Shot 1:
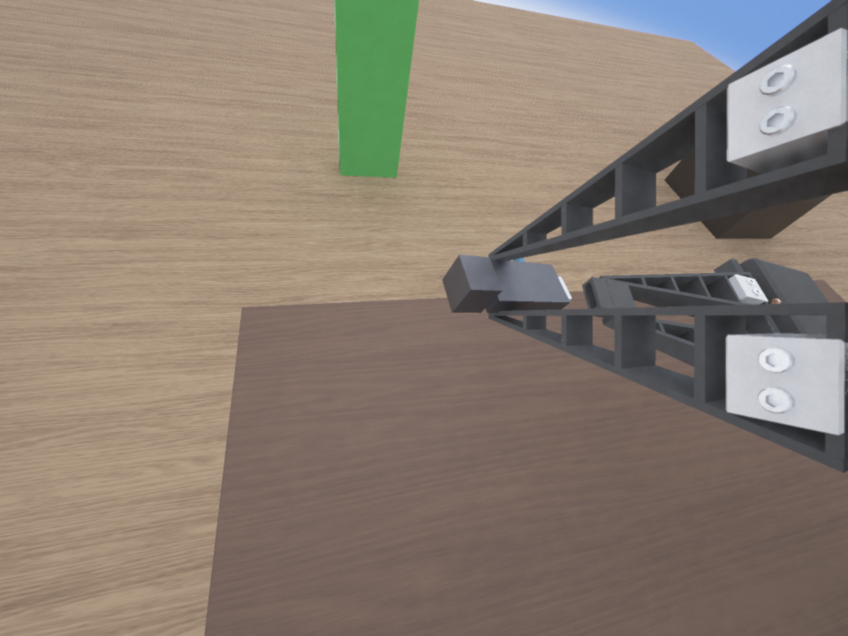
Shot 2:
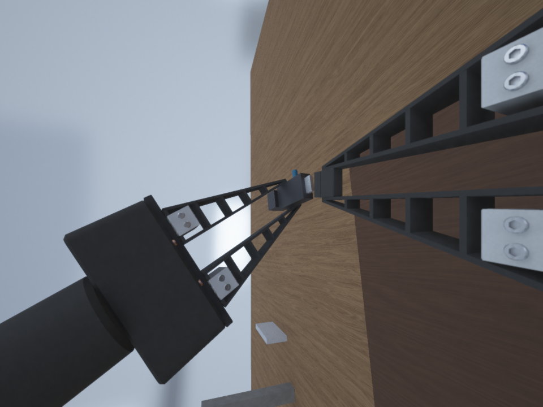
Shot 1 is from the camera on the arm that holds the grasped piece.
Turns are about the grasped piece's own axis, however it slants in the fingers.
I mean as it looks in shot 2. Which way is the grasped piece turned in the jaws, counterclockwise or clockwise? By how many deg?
clockwise, 31°
